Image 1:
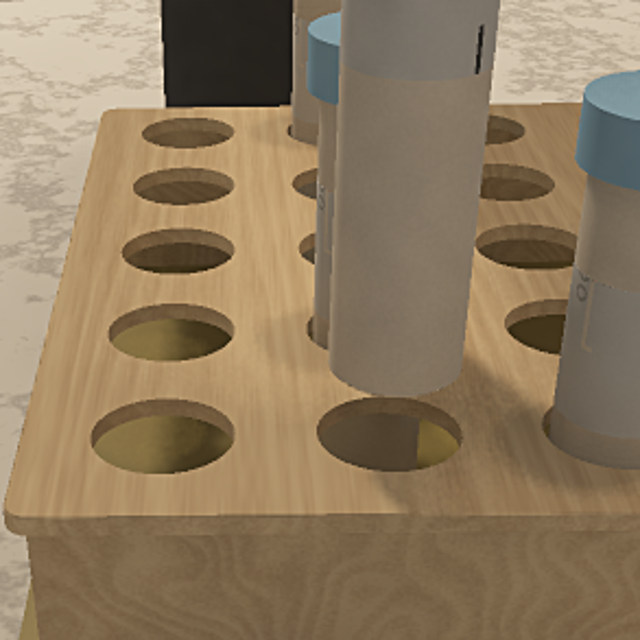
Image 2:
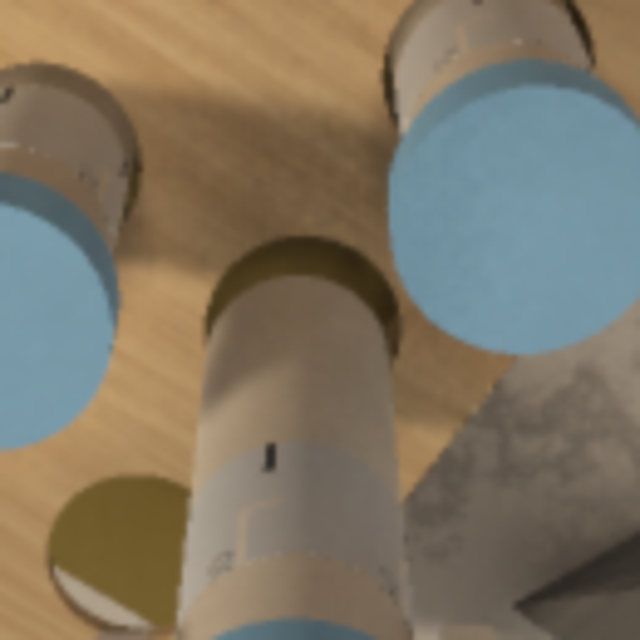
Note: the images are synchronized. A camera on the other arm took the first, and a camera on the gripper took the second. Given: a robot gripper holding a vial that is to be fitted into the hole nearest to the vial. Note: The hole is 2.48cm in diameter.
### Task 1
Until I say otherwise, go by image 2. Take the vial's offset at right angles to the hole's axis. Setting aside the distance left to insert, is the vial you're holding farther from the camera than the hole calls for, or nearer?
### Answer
Nearer
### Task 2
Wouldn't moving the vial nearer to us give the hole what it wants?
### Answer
No
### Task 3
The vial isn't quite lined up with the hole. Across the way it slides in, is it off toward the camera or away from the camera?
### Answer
toward
